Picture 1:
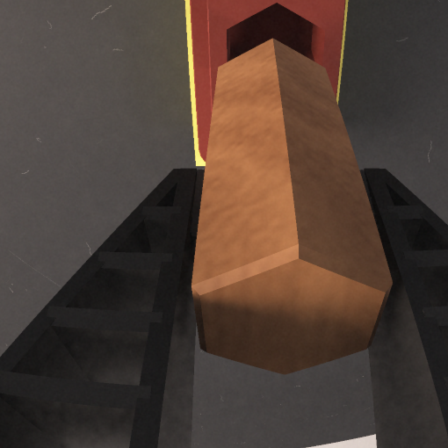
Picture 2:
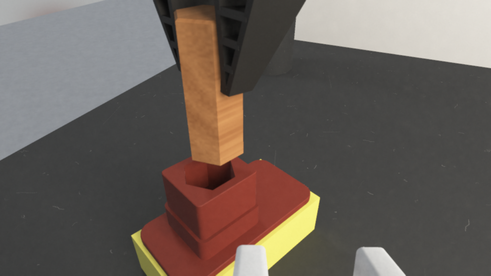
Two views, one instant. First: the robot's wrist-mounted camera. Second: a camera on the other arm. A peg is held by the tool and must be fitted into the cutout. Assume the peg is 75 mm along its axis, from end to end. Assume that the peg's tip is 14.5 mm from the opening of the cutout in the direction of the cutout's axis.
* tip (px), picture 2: (216, 149)
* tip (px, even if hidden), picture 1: (271, 92)
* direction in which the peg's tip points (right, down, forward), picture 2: [0.00, 0.82, 0.57]
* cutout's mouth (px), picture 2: (209, 171)
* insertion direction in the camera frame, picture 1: [0.00, -0.60, 0.80]
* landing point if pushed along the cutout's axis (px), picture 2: (217, 169)
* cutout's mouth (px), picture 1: (275, 55)
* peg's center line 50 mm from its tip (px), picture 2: (210, 66)
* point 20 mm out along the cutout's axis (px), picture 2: (206, 143)
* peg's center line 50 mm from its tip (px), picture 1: (282, 214)

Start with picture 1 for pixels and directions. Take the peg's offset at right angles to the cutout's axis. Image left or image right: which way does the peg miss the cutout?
Image left

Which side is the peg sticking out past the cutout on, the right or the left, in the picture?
left

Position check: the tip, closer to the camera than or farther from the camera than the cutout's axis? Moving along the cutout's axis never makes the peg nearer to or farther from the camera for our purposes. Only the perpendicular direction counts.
farther
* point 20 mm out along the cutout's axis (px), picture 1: (279, 85)
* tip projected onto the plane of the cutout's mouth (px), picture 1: (269, 70)
